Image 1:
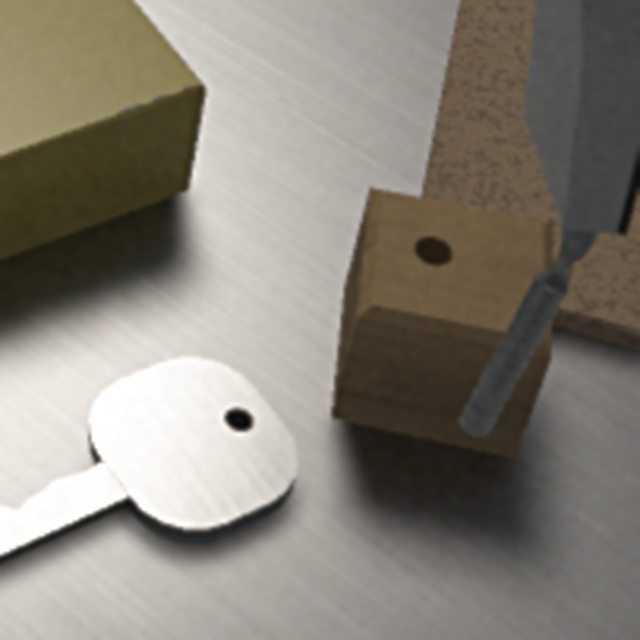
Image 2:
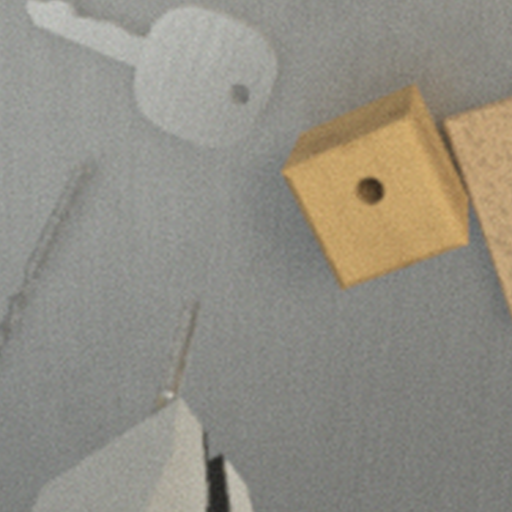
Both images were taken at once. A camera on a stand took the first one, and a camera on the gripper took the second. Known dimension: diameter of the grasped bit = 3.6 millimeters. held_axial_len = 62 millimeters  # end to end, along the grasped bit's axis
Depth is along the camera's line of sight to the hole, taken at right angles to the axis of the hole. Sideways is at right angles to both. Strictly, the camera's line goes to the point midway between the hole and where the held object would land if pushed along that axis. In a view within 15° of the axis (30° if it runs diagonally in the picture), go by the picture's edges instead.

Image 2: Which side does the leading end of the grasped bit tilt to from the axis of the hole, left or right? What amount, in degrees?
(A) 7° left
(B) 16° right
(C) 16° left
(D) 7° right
A

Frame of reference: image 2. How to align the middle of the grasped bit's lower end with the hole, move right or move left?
right

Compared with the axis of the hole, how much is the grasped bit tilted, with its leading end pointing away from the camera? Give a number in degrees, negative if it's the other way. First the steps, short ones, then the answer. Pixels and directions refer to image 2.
If it were straight, the grasped bit would be seen about 30° from end-on
It's seen about 32° from end-on
Its back end leans 32 - 30 = 2° away from the camera, so its leading end points towards the camera
Answer: -2

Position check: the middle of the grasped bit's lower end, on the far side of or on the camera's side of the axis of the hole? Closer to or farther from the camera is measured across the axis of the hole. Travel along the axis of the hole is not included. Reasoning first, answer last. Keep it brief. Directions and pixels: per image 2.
Image 2: leading end at (191,307), hole at (370,191)
Image 1: leading end at (473,426), hole at (433,251)
Let g be the gap along the axis, d the offset away from image 2's camera, and s the offset to the right in image 2
s ≈ -20.0 mm
In image 2 it looks 26.4 mm out along the axis: 0.35 g + 0.93 d + 0.15 s = 26.4
In image 1 it looks -18.4 mm out along the axis: 0.66 g - 0.46 d + 0.59 s = -18.4
Solving: g = 9.5 mm, d = 28.0 mm
Answer: far side
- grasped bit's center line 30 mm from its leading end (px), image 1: (561,265)
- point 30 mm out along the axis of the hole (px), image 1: (478,98)
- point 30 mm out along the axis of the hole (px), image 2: (351,263)
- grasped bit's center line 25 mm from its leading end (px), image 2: (168,392)
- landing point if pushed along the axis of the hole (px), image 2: (204,283)
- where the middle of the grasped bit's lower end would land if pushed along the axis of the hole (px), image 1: (457,472)

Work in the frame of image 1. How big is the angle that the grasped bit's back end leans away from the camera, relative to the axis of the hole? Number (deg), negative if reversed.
4

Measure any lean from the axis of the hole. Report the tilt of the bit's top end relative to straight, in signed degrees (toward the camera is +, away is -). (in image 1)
-4°

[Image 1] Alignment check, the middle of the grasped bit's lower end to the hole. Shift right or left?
left

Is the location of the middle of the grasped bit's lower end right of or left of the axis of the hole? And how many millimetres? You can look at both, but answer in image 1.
right, 10.6 mm
